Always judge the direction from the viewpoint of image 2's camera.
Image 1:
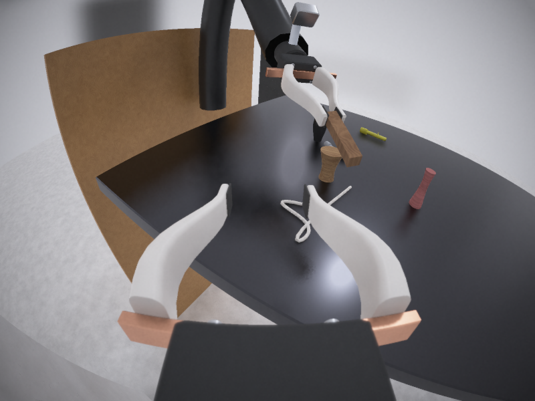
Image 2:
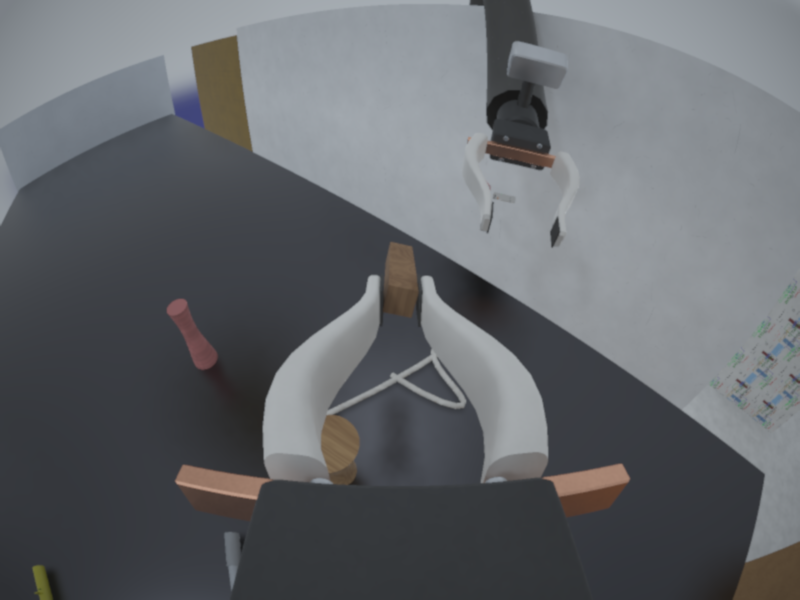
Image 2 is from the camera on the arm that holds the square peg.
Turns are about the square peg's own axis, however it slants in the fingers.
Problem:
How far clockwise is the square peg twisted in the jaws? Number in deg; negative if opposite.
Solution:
12
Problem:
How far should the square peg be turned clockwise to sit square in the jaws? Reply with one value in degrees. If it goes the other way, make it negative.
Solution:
-12
